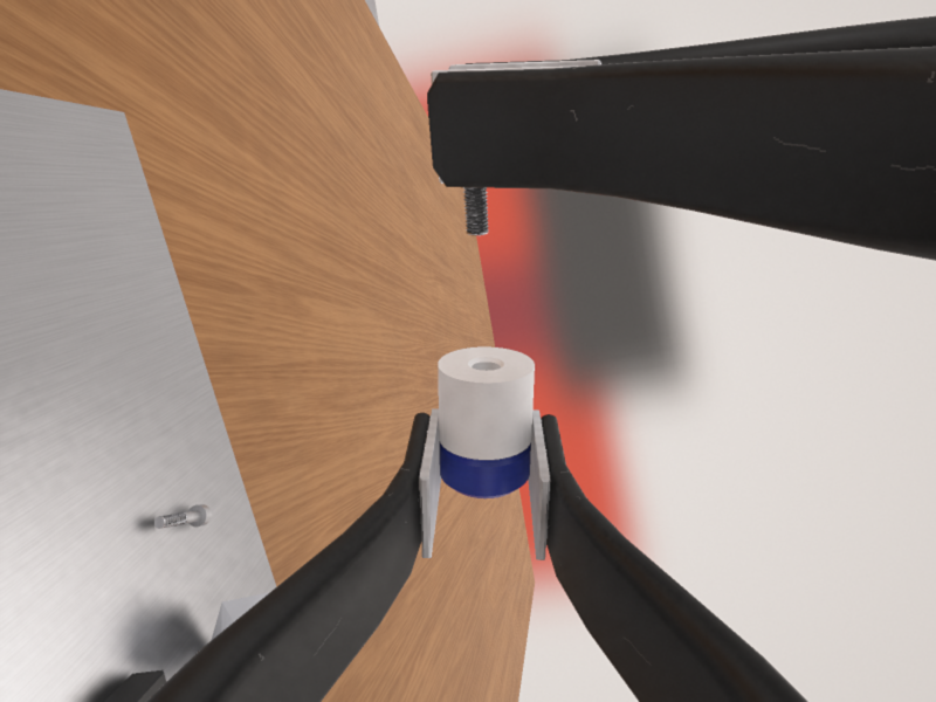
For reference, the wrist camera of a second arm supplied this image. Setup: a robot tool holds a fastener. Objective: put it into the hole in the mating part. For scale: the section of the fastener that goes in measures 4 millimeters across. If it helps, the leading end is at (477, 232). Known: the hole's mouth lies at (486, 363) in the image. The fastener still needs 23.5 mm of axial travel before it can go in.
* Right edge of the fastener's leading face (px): (489, 231)
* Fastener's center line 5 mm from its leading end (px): (475, 203)
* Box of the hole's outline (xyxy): [471, 358, 500, 369]
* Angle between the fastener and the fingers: 90°
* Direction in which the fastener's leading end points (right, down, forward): [0.05, 0.87, 0.49]
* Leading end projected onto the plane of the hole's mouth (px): (476, 360)
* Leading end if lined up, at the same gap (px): (487, 234)
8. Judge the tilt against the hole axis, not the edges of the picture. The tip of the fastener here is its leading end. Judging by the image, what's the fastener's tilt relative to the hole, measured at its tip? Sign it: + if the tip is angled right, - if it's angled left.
3°
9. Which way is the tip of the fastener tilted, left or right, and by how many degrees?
Right, 3 degrees
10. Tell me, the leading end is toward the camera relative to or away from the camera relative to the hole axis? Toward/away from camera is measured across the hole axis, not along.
Away
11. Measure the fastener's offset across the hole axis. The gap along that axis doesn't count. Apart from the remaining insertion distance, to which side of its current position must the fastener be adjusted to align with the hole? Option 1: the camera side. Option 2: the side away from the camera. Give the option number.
1
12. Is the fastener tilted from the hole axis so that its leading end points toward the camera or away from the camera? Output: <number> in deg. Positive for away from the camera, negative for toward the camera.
+8
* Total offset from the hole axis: 2.5 mm
